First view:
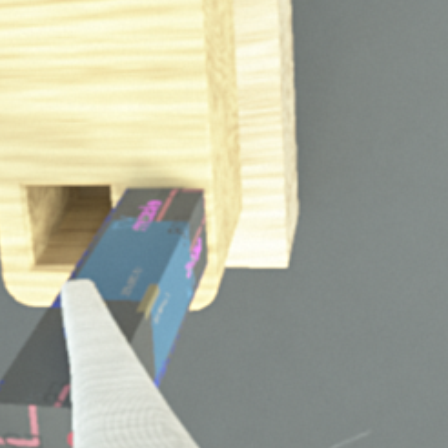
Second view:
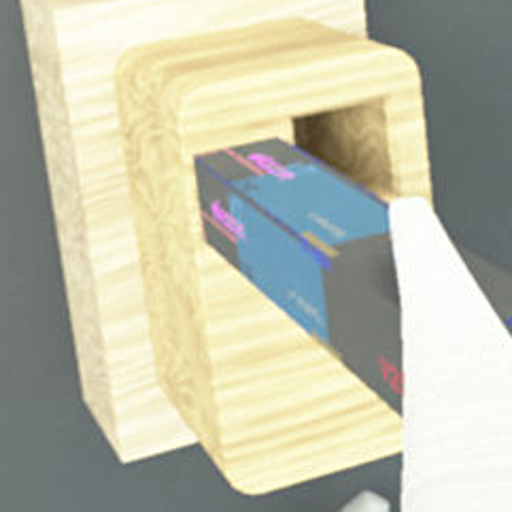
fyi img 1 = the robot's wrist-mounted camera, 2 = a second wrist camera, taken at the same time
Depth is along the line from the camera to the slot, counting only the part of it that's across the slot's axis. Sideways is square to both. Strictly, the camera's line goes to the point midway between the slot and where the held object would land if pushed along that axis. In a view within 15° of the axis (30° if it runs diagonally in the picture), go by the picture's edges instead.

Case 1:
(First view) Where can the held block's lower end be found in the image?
(167, 224)
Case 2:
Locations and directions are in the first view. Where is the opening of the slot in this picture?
(70, 227)
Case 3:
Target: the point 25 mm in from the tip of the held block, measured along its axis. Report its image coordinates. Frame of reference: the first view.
(141, 274)
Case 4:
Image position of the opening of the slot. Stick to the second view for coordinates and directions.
(346, 158)
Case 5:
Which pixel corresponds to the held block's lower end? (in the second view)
(240, 188)
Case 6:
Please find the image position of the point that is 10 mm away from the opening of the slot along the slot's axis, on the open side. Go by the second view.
(369, 171)
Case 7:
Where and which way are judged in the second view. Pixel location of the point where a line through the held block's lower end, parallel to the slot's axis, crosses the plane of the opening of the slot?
(239, 187)
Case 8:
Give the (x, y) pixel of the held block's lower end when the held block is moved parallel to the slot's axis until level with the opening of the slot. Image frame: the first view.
(168, 224)
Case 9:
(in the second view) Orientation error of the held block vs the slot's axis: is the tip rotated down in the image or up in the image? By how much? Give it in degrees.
1 degree up
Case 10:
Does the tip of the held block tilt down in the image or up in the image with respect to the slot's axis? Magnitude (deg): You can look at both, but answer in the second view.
1 degree up
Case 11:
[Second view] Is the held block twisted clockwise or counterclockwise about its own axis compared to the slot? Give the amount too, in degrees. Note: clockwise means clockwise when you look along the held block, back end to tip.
0 degrees
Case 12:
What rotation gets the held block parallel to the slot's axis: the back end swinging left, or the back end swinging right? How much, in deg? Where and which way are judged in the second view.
1 degree left
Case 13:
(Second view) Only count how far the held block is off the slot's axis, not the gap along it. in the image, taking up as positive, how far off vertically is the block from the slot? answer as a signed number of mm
-3.4 mm
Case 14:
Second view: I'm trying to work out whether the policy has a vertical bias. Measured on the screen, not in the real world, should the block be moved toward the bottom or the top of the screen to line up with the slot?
Top
